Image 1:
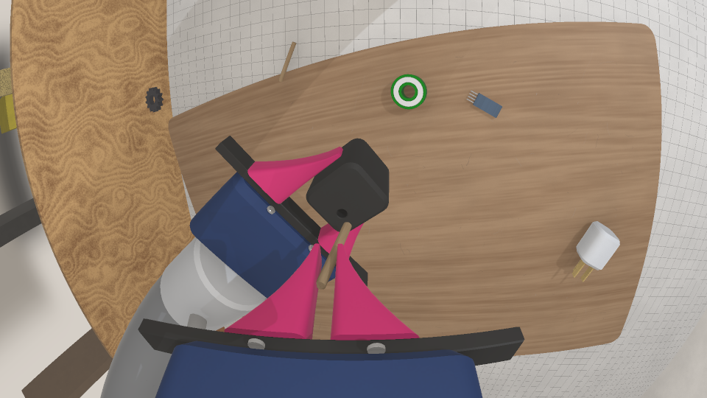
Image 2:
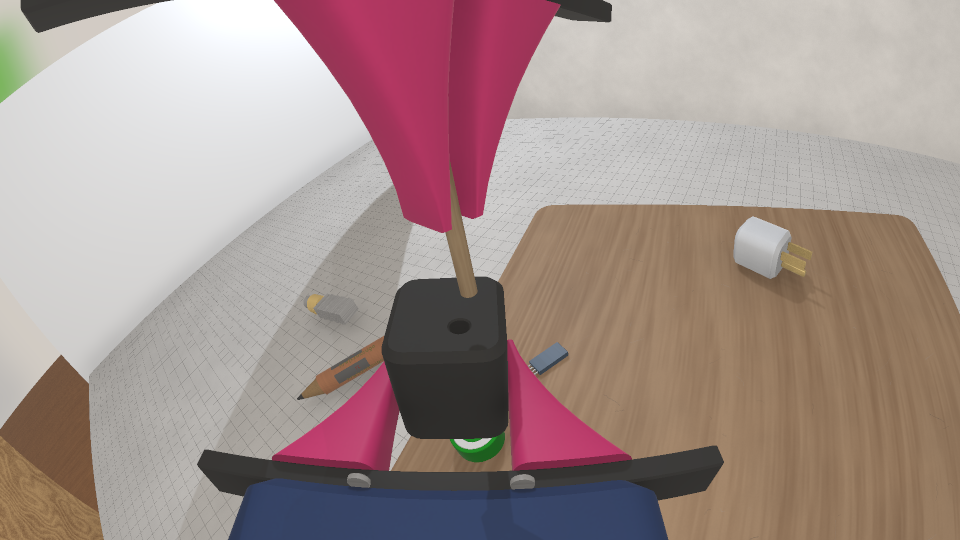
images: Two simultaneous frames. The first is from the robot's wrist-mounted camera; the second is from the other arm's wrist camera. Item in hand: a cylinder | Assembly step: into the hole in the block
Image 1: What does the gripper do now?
Swing the cylinder's rear end 7.6° to the right, pivoting on its leading end. Move the cylinder 3.8 mm to the left. Then slide it straight in.
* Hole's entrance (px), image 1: (341, 213)
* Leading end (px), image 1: (347, 225)
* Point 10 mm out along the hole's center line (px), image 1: (338, 225)
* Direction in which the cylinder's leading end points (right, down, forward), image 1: [0.24, -0.49, 0.84]
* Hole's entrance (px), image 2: (459, 325)
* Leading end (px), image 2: (468, 291)
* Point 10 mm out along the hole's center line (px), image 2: (455, 293)
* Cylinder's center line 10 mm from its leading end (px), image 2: (461, 258)
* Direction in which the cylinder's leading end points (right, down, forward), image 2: [0.15, 0.77, 0.62]
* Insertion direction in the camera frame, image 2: [0.06, 0.83, 0.55]
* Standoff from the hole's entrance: 8.4 mm
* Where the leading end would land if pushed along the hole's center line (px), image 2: (471, 318)
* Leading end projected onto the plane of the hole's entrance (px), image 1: (349, 215)
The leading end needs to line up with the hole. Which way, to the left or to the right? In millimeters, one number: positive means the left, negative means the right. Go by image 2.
3.2
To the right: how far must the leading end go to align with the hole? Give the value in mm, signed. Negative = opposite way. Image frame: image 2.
-3.2
